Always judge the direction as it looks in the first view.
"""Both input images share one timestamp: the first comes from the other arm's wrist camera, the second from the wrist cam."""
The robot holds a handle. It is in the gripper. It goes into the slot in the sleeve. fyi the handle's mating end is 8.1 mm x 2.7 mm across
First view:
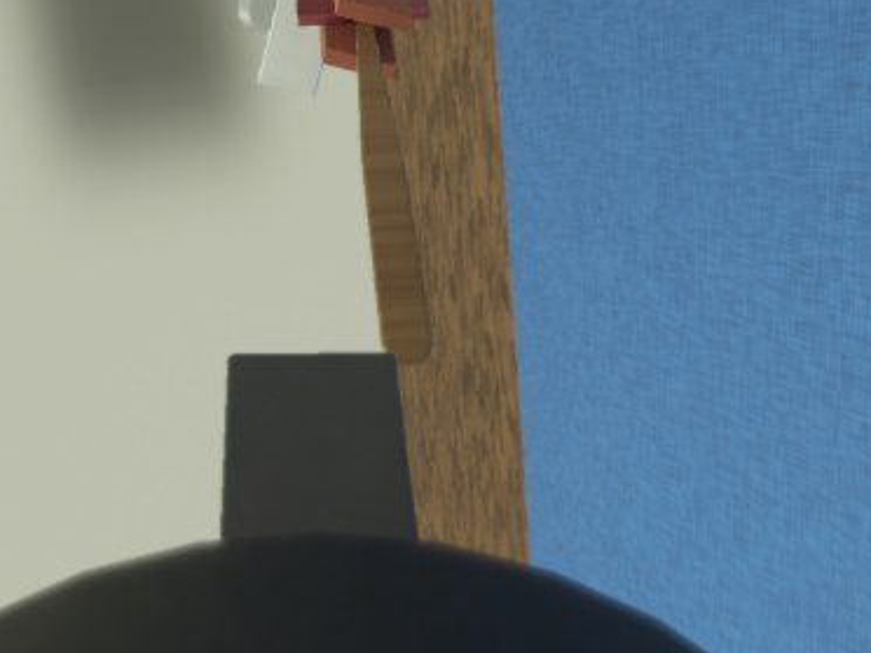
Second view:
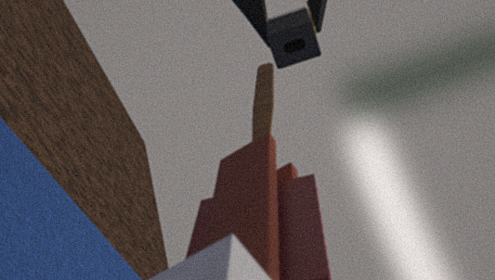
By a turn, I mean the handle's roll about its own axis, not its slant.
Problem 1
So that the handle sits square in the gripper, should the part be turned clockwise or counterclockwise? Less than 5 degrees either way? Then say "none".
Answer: Clockwise
